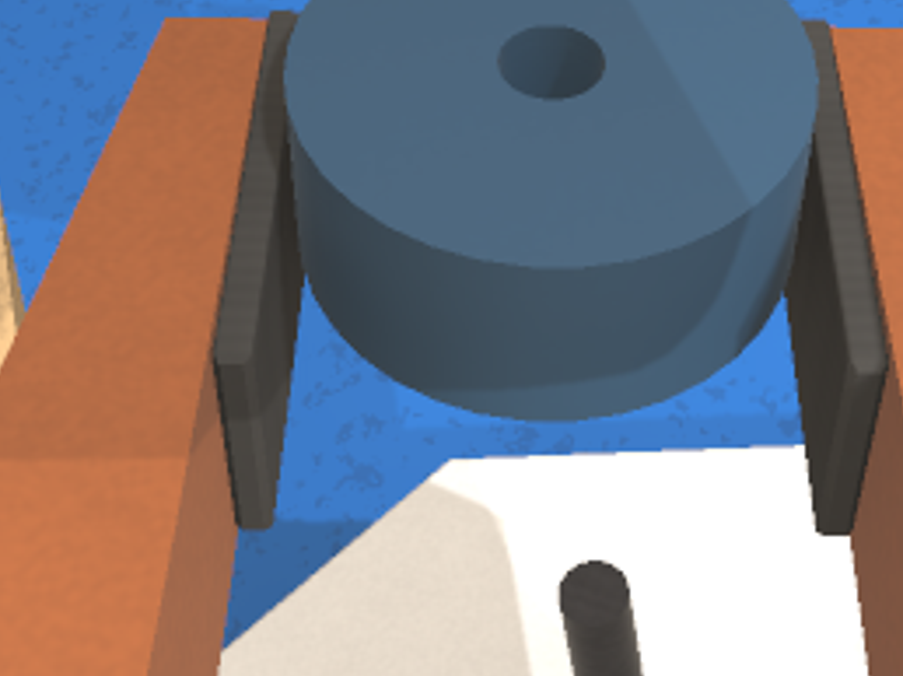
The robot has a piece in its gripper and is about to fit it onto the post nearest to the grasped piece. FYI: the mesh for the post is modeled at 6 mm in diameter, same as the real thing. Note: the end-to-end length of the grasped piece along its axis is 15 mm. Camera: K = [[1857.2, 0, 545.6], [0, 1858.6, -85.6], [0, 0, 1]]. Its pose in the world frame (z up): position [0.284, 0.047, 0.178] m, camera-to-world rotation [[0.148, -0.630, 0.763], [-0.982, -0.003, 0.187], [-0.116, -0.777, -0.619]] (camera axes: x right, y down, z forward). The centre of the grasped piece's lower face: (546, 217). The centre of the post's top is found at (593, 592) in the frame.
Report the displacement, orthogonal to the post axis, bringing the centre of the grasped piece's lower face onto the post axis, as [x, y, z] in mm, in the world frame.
[-1.4, 1.0, 0.0]
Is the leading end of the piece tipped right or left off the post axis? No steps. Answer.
left
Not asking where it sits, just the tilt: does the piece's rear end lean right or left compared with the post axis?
right
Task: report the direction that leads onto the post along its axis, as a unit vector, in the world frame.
[0.00, 0.00, -1.00]
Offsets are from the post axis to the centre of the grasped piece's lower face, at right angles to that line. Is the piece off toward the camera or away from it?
away
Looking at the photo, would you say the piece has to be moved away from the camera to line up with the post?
No
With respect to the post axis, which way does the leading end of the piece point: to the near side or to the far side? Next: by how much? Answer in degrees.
1 degree to the far side
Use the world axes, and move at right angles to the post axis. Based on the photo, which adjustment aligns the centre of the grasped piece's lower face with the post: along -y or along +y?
+y
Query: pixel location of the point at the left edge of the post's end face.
(558, 599)
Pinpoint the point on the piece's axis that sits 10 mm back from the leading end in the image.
(549, 113)
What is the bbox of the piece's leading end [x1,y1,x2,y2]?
[300, 49, 792, 424]
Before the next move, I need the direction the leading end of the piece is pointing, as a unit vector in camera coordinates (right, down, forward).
[-0.02, 0.78, 0.63]
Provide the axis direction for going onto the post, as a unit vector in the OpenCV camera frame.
[0.12, 0.78, 0.62]
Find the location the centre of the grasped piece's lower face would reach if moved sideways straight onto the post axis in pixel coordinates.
(528, 232)
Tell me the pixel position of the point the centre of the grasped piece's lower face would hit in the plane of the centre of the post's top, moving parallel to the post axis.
(608, 579)
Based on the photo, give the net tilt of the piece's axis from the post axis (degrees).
8
